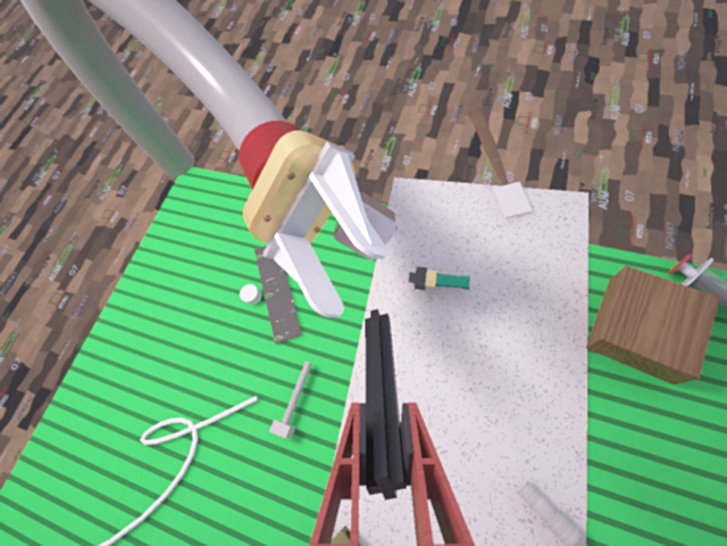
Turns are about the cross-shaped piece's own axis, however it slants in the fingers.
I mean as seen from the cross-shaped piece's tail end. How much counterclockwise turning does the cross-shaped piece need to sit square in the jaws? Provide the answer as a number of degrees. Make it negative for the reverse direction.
-17
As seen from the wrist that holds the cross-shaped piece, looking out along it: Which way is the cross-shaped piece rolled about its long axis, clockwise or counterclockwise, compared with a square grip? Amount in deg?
counterclockwise, 17°
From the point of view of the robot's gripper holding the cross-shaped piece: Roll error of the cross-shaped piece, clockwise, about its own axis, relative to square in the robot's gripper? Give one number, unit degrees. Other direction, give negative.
-17
